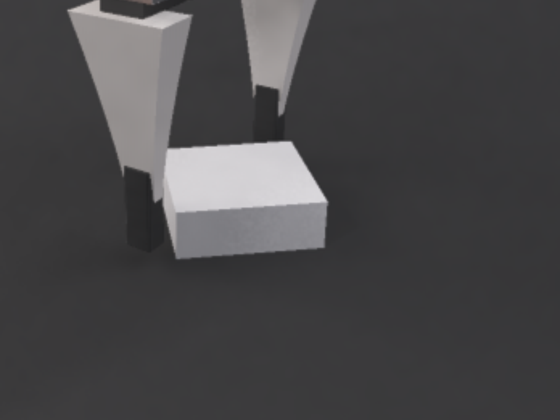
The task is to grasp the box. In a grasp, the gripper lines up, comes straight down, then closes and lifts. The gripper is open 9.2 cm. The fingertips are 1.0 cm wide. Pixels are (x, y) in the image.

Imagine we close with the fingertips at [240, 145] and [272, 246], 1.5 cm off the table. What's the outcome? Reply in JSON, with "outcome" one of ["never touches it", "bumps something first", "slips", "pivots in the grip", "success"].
{"outcome": "success"}
